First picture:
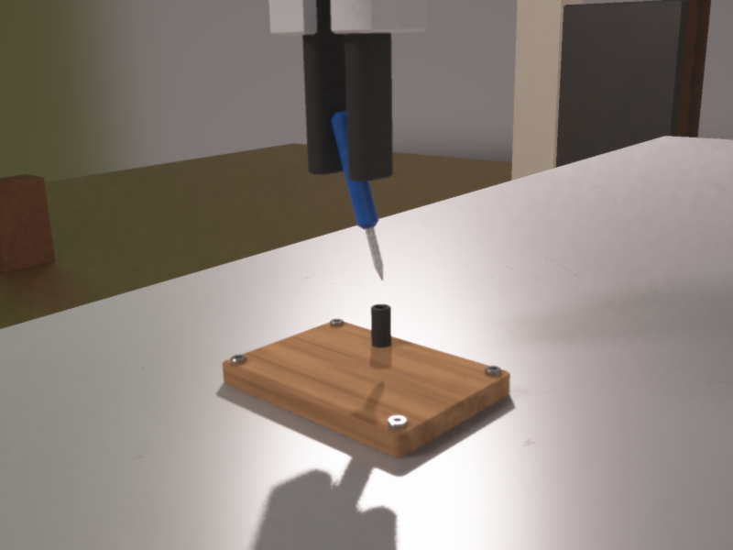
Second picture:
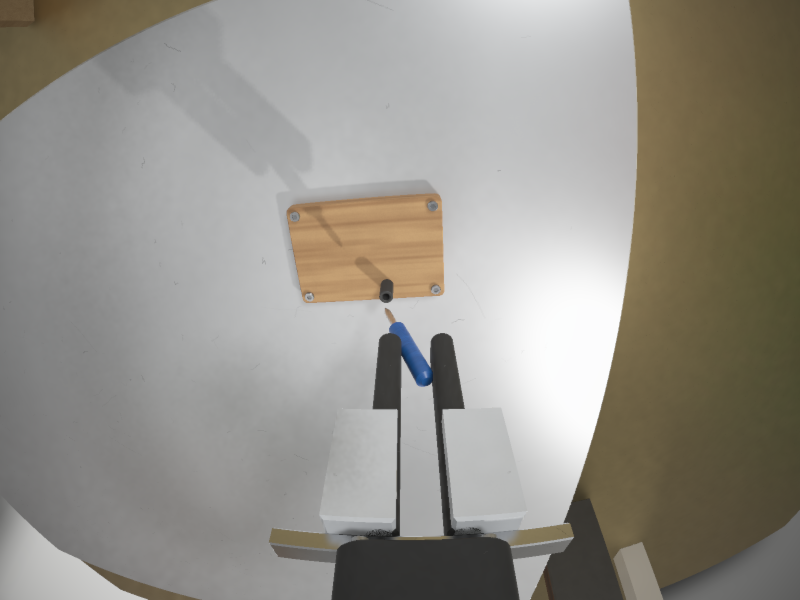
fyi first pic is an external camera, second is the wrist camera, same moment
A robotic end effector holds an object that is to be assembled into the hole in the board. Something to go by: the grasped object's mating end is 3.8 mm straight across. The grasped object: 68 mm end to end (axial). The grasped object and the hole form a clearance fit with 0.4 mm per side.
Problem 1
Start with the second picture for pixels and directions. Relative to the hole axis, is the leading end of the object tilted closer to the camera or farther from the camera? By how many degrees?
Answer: Farther, 3°

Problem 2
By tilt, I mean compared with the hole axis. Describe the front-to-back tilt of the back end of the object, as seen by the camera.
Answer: Leaning toward the camera

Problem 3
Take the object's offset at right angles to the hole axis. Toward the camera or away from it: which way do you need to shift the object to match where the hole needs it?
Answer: Toward

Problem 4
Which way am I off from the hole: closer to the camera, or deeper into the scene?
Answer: Deeper into the scene.

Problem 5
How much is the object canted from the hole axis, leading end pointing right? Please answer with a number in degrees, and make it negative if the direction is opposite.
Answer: -17

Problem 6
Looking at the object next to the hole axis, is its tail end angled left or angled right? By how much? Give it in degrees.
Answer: Right, 17°

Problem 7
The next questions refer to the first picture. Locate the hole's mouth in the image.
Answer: [380, 306]

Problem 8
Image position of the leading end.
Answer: [382, 280]

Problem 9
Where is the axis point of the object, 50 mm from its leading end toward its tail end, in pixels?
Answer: [351, 158]

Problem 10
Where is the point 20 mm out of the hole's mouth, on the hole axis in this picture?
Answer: [380, 258]

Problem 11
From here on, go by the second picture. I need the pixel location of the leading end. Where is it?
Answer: [385, 307]

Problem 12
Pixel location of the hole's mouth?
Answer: [386, 297]

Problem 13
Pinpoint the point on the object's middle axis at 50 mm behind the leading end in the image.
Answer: [413, 357]

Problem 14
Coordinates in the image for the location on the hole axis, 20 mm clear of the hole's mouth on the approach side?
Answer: [384, 314]

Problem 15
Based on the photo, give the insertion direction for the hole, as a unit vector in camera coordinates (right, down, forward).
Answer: [0.00, -0.46, 0.89]

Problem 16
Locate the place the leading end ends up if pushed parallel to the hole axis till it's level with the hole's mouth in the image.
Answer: [385, 298]

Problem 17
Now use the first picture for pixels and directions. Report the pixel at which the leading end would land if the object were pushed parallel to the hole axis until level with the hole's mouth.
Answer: [382, 306]
